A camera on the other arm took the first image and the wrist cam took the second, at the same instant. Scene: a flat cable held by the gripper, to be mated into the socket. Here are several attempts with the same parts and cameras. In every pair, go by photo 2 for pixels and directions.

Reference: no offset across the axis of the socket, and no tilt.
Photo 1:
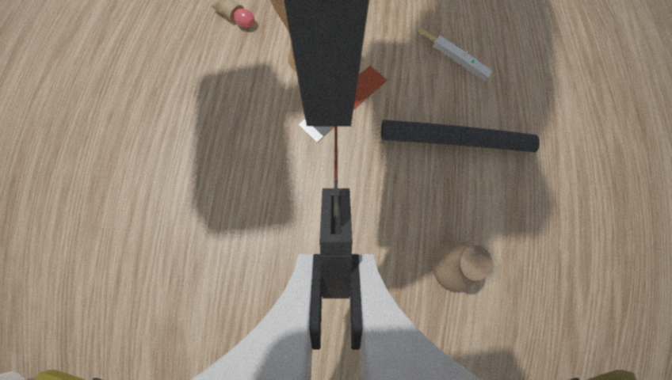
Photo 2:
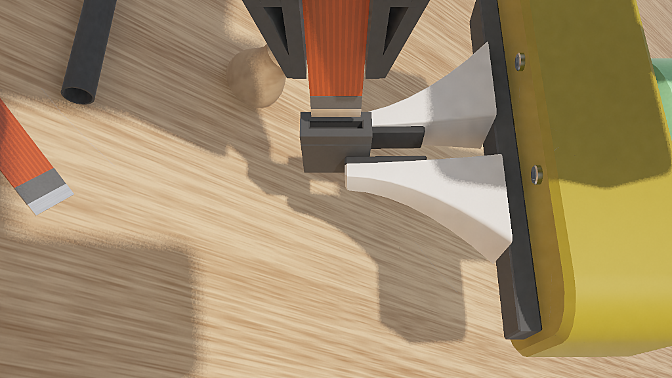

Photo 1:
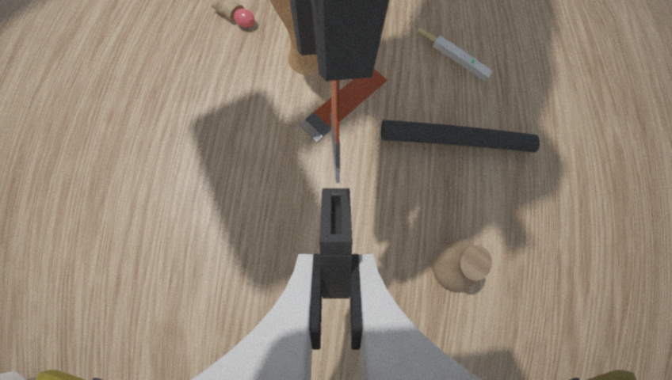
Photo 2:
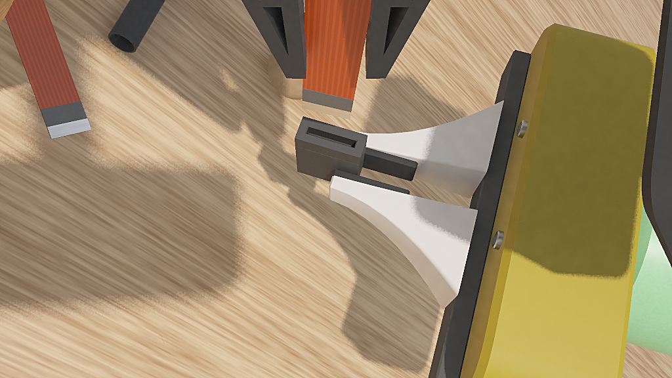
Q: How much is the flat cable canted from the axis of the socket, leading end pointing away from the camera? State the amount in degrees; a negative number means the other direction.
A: 1

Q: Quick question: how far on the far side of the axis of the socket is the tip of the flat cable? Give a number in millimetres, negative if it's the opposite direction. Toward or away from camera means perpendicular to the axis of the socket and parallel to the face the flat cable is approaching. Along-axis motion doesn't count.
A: 0.4

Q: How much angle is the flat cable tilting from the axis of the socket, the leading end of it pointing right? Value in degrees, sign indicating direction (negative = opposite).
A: -2

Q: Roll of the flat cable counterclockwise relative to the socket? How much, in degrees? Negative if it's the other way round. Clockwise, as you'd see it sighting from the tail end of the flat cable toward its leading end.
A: 5

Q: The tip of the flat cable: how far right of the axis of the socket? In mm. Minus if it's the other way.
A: -1.7
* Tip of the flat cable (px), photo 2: (326, 112)
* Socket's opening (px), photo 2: (331, 136)
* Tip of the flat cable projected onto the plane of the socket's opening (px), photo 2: (325, 135)
